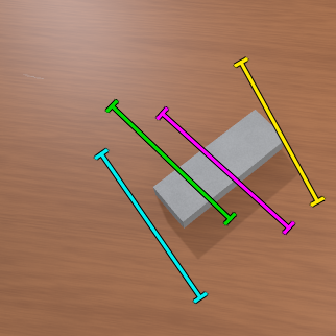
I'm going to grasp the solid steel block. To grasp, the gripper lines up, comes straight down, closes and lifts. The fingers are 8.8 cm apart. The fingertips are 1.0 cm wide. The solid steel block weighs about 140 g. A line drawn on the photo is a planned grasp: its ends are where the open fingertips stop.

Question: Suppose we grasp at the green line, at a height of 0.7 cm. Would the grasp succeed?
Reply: Yes
